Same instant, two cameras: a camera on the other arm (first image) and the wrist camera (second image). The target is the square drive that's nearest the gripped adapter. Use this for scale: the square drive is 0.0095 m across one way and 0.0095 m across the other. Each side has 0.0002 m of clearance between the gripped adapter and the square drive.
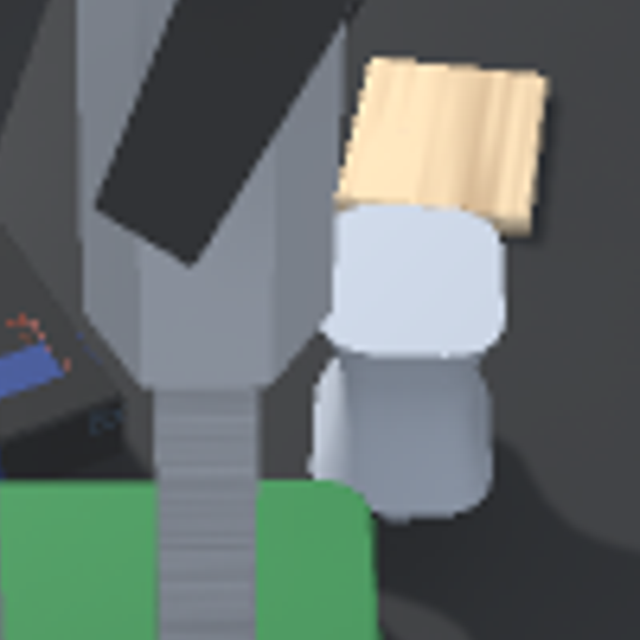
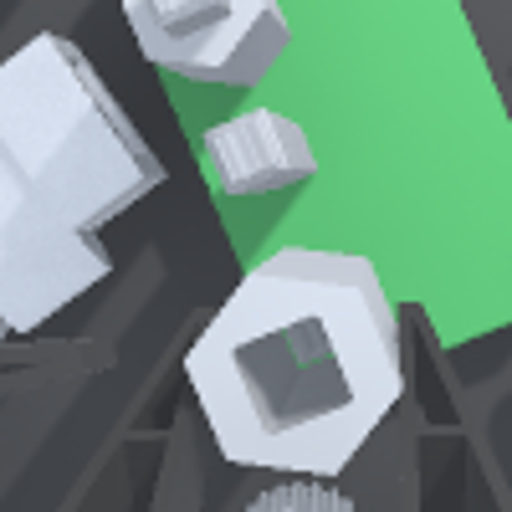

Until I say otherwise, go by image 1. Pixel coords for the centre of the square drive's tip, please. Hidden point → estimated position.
x=207, y=317

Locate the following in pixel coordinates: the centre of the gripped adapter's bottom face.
x=208, y=314

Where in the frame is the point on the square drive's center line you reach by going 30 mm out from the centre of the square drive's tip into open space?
x=208, y=41

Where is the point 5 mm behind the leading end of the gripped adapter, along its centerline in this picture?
x=208, y=271

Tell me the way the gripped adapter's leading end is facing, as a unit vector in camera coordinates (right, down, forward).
[-0.05, 0.89, 0.46]

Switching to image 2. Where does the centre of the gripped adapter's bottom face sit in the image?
x=318, y=323

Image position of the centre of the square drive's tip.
x=317, y=322

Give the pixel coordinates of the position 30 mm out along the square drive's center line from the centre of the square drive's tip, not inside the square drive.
x=299, y=354

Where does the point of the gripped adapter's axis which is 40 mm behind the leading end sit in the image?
x=295, y=369

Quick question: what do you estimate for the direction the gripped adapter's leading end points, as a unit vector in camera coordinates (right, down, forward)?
[0.09, -0.15, 0.99]

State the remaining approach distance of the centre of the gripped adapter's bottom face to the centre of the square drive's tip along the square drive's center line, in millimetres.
0 mm

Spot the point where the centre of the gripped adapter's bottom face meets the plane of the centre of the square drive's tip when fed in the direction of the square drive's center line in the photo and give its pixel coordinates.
x=318, y=322

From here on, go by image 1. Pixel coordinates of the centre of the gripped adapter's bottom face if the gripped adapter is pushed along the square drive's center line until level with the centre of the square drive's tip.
x=208, y=316
